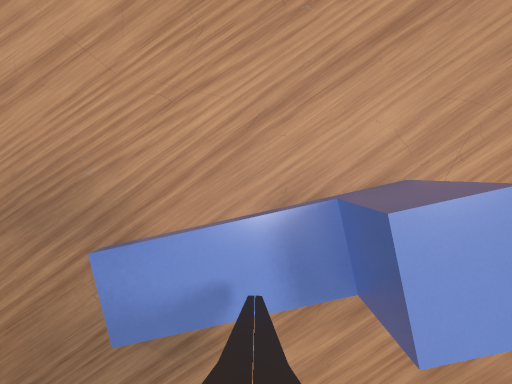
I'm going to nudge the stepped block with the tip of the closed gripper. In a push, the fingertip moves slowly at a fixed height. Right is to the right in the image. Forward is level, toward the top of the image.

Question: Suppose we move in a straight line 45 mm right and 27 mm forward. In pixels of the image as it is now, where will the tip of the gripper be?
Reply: [388, 227]

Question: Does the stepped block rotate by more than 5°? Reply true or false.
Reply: false
